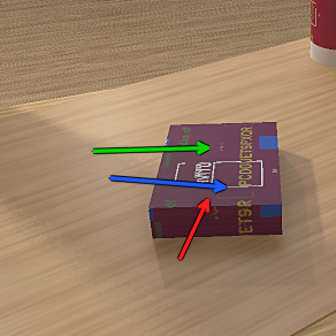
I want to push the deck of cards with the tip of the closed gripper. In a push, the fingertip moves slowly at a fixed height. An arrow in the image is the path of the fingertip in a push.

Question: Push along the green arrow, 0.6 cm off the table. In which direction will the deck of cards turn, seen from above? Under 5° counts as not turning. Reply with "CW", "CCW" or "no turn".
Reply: CW

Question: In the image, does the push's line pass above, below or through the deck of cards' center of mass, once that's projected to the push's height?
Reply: Above it

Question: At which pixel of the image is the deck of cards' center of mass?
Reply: (220, 174)

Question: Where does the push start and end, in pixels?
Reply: From (94, 151) to (207, 147)
